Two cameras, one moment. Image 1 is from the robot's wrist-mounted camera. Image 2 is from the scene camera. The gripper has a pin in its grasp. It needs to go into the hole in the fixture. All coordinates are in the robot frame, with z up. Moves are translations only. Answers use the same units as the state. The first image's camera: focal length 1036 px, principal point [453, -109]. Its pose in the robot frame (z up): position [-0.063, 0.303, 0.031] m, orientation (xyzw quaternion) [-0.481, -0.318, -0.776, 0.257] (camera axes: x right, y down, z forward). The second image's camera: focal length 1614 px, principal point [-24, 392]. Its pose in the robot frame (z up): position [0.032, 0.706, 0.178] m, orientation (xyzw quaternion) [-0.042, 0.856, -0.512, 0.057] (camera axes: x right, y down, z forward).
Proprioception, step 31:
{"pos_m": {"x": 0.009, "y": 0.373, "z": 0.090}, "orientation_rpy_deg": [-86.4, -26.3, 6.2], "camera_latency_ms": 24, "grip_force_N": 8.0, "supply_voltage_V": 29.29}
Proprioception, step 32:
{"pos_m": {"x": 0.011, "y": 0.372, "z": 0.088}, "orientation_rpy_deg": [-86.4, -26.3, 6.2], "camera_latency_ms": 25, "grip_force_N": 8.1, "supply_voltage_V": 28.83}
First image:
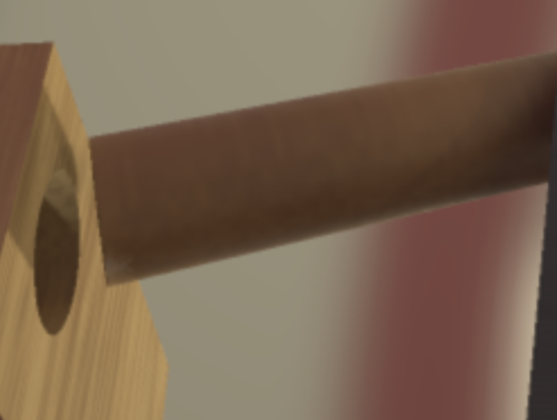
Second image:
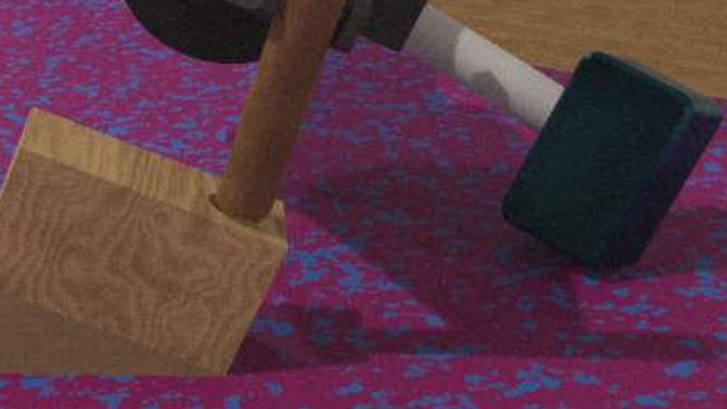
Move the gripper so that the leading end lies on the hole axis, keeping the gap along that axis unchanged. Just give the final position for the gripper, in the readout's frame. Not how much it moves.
{"x": 0.012, "y": 0.369, "z": 0.088}

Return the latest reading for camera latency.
25 ms
